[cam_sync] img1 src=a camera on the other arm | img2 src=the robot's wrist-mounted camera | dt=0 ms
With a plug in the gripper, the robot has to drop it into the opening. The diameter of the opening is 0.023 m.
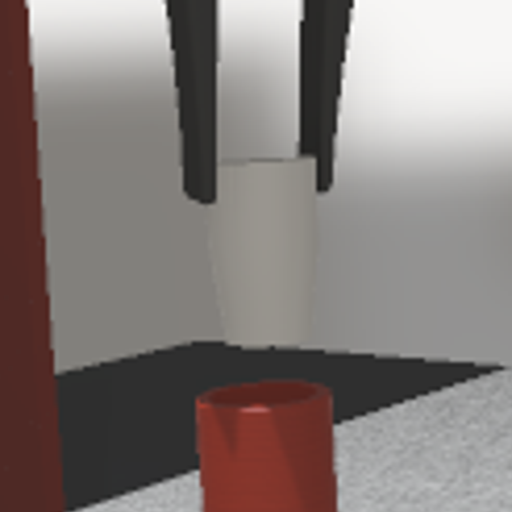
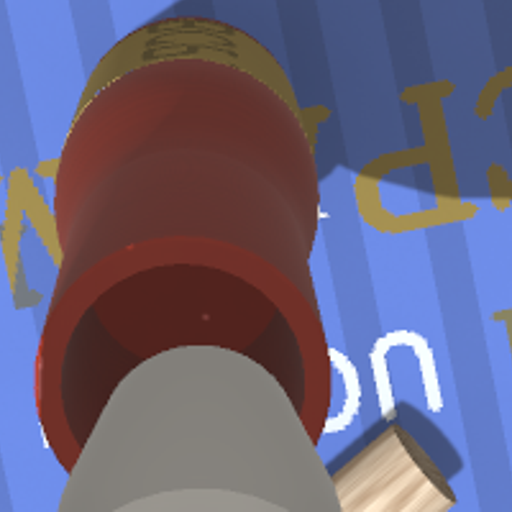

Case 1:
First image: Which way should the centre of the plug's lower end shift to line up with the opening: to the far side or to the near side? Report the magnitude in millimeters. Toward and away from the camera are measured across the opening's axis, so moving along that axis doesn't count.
far side, 0.4 mm
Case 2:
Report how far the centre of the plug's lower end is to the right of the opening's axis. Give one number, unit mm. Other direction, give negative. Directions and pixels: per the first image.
1.9
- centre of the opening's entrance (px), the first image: (263, 394)
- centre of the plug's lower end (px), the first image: (269, 339)
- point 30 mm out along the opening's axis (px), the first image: (254, 249)
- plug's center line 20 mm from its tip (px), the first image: (263, 242)
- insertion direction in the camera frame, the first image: [0.05, 0.99, 0.09]
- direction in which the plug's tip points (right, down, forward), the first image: [0.05, 0.99, 0.09]
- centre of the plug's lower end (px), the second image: (199, 443)
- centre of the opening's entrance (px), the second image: (182, 383)
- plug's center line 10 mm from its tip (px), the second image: (199, 491)
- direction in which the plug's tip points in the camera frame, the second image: [0.00, -0.08, 1.00]
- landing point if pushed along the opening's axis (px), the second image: (199, 396)
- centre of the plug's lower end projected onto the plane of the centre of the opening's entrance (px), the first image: (272, 393)
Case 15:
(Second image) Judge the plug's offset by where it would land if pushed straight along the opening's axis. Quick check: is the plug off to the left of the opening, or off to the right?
It's off to the right.
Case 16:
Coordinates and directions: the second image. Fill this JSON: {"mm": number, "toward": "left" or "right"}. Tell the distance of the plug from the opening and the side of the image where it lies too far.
{"mm": 1.5, "toward": "right"}
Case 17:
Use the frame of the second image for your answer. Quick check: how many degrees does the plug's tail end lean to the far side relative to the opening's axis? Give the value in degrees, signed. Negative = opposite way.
0
